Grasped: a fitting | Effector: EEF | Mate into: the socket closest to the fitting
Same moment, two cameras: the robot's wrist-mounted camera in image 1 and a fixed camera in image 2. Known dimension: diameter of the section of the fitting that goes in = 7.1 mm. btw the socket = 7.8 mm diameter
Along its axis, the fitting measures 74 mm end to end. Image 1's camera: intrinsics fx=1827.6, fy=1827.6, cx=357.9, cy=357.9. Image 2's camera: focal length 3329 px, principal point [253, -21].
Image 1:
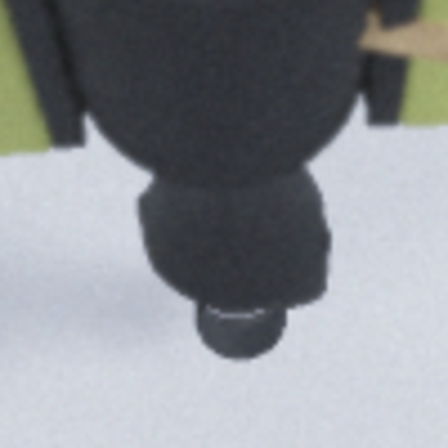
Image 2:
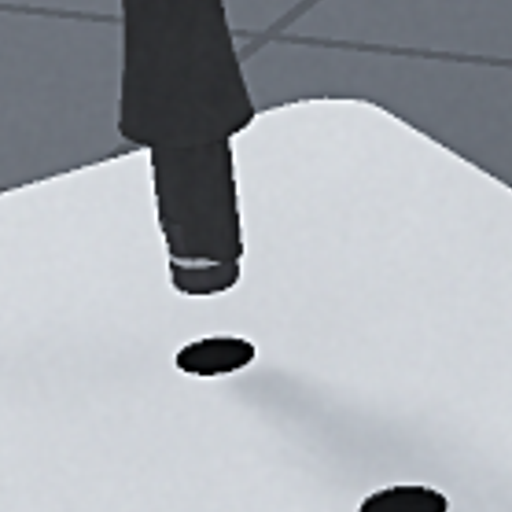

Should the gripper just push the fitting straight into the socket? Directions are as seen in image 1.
Yes. It's lined up and straight, so slide it straight in.
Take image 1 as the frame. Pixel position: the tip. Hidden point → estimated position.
[238, 287]
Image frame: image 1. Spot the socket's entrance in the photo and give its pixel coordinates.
[240, 315]
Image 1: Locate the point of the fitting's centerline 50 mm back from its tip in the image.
[220, 52]
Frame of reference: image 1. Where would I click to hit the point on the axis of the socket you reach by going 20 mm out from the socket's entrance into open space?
[235, 249]
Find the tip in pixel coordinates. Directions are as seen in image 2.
[206, 279]
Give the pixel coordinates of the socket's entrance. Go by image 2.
[215, 355]
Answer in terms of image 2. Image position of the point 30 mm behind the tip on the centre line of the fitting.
[173, 13]
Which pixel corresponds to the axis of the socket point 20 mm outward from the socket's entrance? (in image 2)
[194, 183]
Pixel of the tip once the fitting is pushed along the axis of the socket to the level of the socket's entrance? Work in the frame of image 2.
[215, 355]
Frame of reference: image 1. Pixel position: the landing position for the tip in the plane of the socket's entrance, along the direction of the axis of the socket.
[240, 315]
